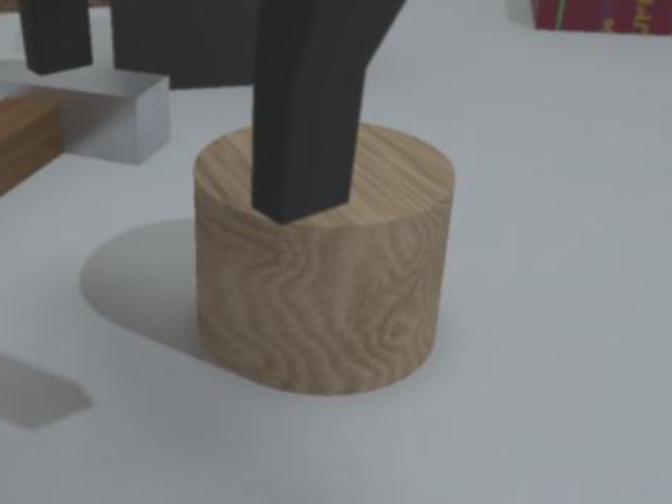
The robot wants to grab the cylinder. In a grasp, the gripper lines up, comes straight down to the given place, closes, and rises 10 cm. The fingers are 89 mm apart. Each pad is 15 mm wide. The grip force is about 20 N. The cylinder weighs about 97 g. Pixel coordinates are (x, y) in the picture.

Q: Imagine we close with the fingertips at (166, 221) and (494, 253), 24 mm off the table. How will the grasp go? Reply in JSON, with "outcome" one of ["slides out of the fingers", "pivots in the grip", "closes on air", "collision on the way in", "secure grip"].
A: {"outcome": "secure grip"}
